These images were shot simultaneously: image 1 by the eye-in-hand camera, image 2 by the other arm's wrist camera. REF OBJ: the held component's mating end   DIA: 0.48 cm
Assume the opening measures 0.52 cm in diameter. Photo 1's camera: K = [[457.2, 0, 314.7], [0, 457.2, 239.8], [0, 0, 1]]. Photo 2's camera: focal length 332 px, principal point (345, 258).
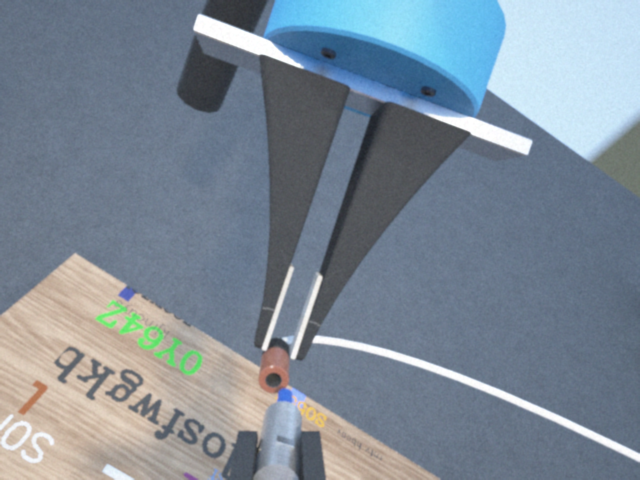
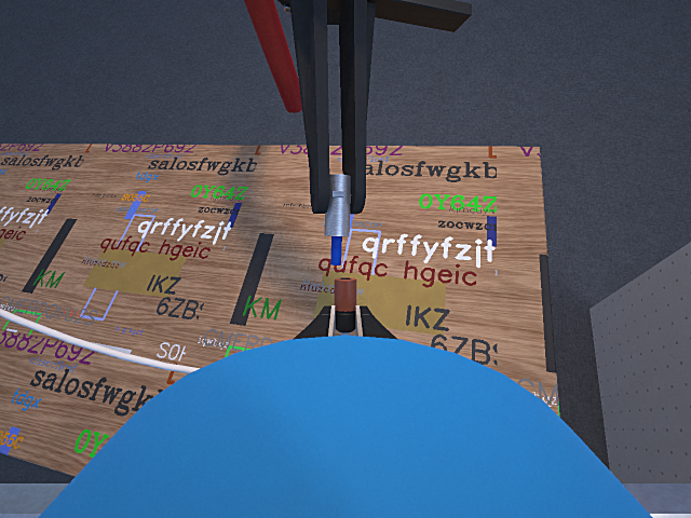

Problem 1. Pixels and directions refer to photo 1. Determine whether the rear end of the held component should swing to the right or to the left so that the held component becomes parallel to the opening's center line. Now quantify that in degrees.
Right, 2 degrees
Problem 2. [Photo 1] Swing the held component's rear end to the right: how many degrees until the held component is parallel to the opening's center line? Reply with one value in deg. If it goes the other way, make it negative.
2
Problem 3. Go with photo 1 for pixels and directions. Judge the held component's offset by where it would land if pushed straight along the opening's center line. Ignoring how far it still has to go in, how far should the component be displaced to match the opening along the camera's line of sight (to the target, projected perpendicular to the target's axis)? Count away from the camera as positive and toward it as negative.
-1.3 mm
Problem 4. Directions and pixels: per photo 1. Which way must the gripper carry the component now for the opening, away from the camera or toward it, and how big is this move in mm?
Toward the camera, 1.3 mm.
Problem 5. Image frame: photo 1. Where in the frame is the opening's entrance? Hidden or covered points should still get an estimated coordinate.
(273, 380)
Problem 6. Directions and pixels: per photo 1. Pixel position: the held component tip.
(285, 394)
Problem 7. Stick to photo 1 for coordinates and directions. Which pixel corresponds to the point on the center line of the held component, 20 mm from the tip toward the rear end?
(281, 433)
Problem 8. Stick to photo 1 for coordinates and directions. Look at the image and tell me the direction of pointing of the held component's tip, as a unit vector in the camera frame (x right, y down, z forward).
[-0.01, -0.21, 0.98]
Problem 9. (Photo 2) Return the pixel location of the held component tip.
(335, 264)
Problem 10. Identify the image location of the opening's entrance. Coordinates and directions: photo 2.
(345, 278)
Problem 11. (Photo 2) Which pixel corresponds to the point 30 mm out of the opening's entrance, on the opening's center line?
(345, 212)
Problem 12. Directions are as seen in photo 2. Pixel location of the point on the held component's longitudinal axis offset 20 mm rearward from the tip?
(337, 220)
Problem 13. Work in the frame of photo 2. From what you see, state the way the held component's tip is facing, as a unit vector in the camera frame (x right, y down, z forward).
[-0.04, 1.00, 0.06]
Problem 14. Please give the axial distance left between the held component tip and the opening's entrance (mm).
6.3 mm
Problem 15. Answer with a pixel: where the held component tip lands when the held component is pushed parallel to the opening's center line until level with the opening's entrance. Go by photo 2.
(335, 278)
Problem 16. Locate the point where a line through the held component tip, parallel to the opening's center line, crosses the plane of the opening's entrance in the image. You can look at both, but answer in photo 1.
(285, 384)
